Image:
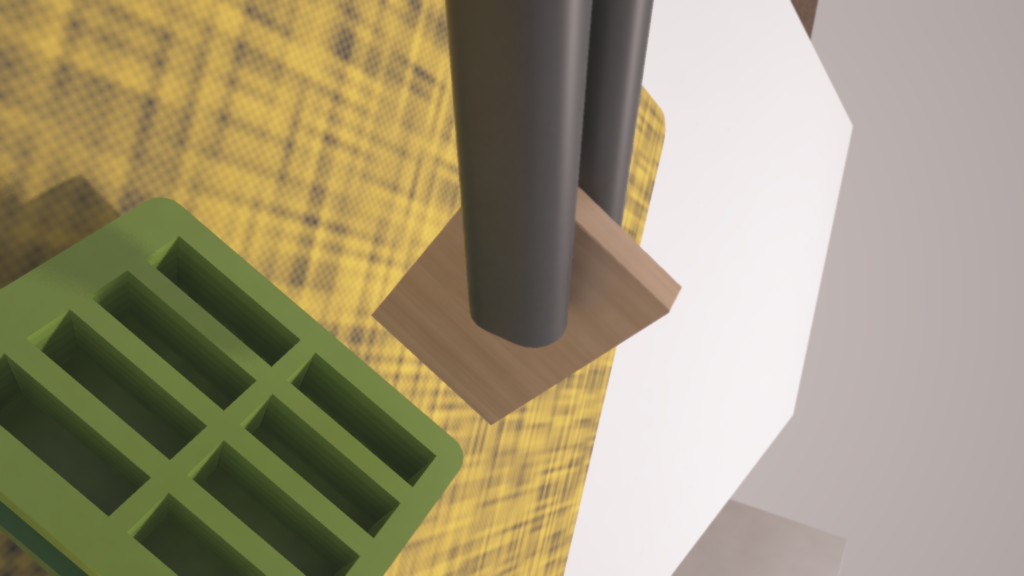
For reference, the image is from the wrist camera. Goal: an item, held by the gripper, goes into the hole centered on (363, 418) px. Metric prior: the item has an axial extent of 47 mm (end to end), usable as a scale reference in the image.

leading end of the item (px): [439, 361]
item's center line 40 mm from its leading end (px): [567, 248]
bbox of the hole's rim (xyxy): [286, 352, 436, 487]
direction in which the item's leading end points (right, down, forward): [-0.50, 0.45, 0.74]
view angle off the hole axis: 23°
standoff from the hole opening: 17.5 mm
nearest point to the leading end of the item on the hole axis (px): [388, 385]
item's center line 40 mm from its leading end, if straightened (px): [541, 242]
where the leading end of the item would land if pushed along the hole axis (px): [410, 395]

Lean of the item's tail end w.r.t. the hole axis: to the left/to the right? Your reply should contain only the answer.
right

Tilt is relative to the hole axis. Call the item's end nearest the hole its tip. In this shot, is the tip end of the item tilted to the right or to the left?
It's tilted to the left.

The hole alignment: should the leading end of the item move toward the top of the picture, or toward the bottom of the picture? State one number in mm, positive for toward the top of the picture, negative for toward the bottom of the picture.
-6.2

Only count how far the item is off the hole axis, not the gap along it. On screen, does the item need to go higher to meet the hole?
No
